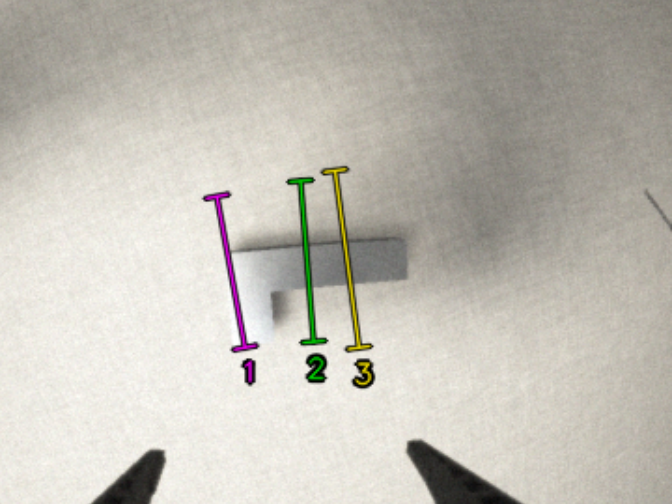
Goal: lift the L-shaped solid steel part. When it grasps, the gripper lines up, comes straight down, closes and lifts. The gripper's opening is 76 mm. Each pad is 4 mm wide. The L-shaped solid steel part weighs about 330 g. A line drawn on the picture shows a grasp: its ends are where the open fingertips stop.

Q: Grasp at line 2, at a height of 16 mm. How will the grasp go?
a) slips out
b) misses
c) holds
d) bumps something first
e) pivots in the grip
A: c
